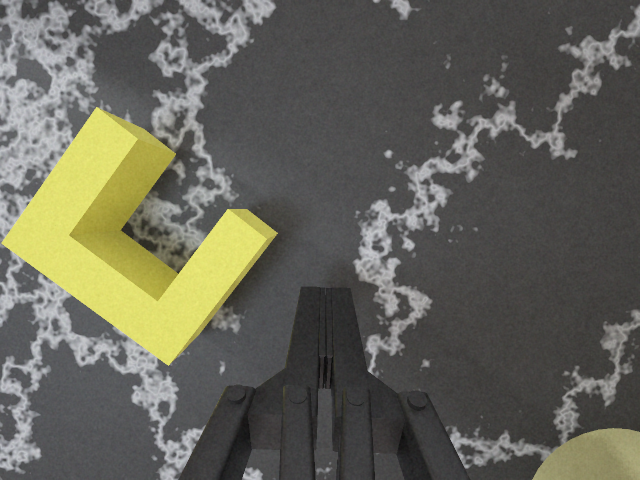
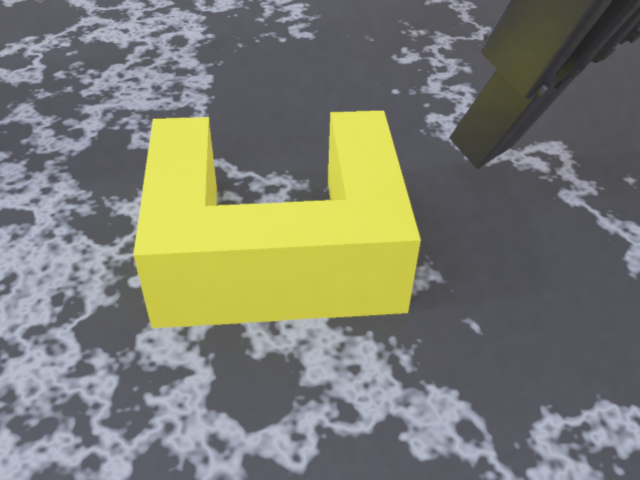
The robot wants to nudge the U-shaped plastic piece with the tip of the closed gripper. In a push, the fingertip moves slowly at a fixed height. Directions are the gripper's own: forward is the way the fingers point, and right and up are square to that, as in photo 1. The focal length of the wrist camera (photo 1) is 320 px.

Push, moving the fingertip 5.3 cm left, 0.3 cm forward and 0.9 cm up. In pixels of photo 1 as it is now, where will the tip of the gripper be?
[192, 274]

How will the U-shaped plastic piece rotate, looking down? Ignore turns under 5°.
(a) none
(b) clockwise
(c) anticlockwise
a
